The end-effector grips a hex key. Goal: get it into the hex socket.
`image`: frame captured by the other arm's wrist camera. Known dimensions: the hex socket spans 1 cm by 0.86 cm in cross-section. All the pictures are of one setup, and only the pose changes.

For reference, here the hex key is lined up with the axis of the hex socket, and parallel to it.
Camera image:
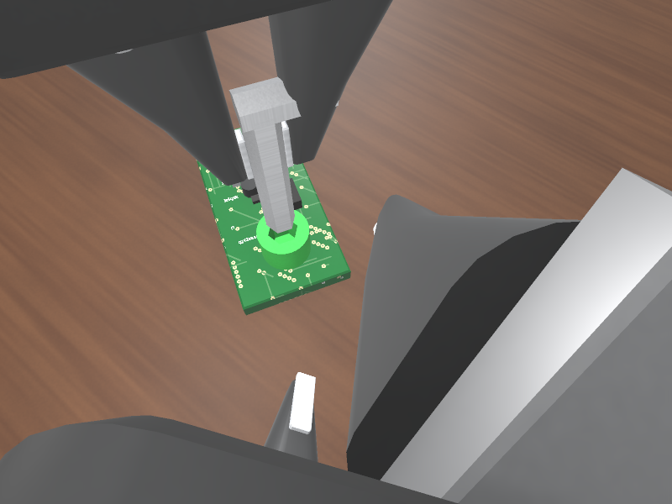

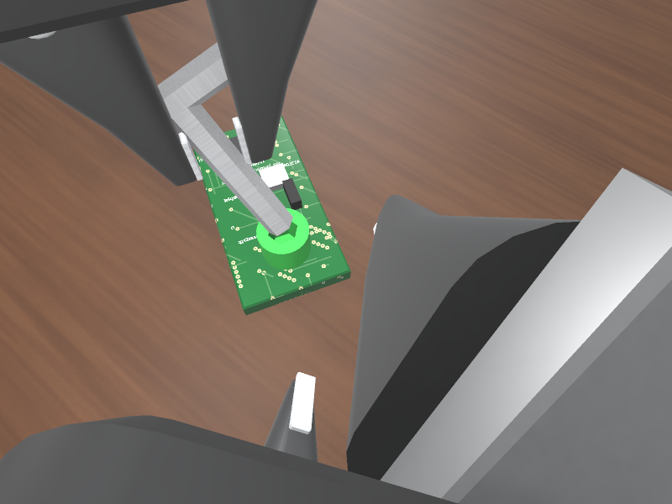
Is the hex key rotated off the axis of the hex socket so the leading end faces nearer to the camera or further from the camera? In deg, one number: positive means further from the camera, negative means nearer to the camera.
-23

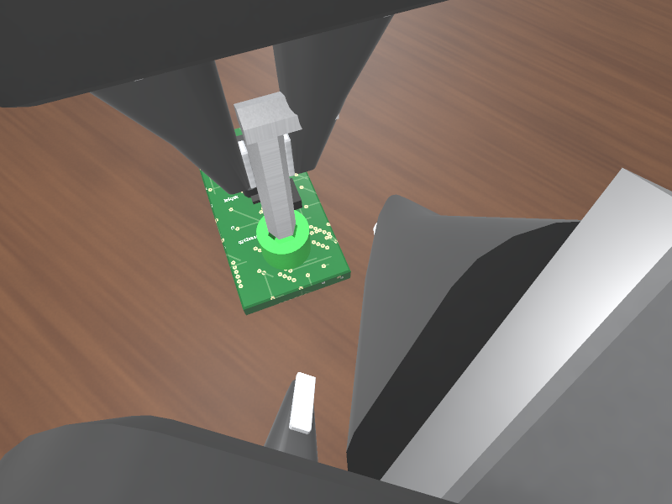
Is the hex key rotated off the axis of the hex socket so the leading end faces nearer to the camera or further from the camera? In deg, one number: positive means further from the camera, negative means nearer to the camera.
0

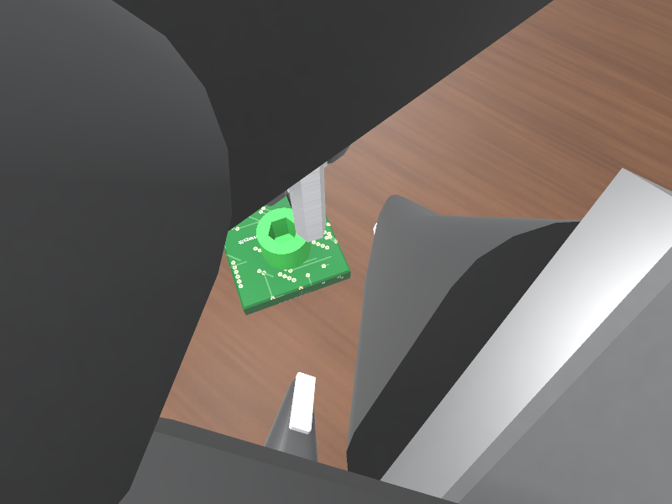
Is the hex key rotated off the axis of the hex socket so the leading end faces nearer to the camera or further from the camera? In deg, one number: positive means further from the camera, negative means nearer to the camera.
0

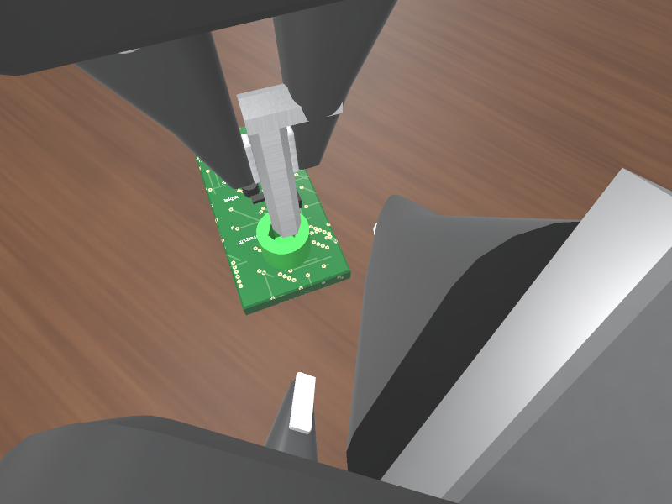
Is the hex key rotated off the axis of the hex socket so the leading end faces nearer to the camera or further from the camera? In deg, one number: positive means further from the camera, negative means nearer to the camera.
-2

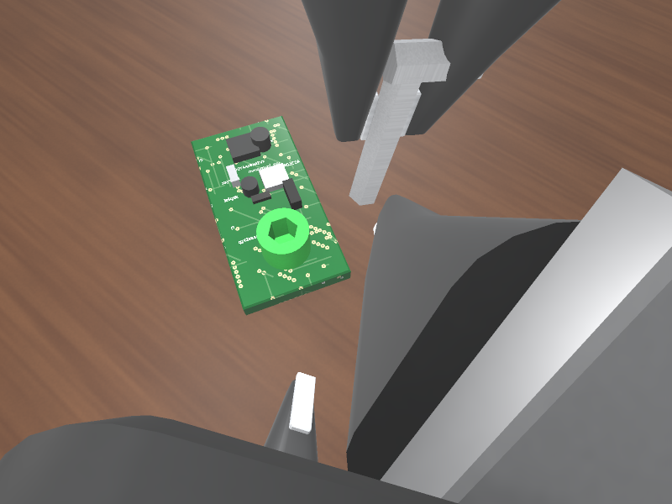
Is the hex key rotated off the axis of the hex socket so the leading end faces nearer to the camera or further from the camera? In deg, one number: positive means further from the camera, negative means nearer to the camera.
-2

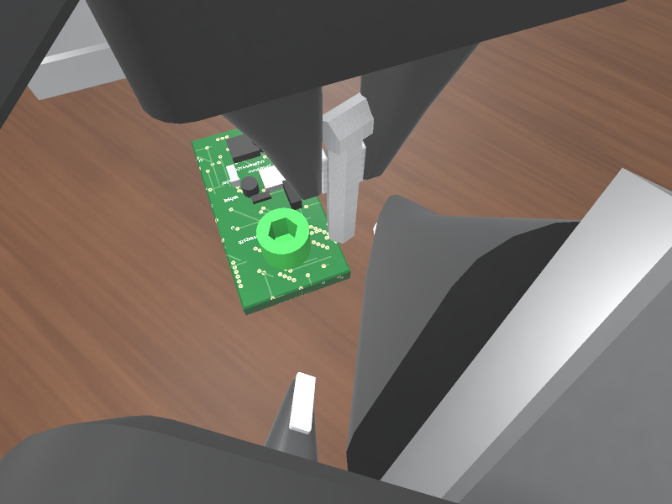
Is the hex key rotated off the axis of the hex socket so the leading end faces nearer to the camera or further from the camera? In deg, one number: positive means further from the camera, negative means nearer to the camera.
0

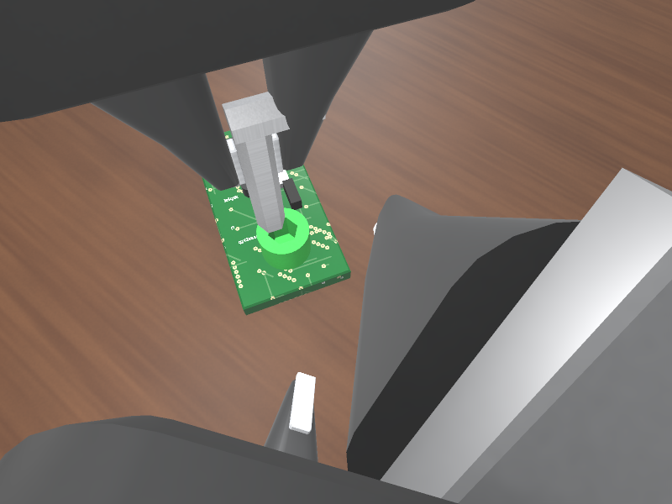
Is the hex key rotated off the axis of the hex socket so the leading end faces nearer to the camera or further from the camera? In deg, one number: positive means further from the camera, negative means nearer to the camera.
+2
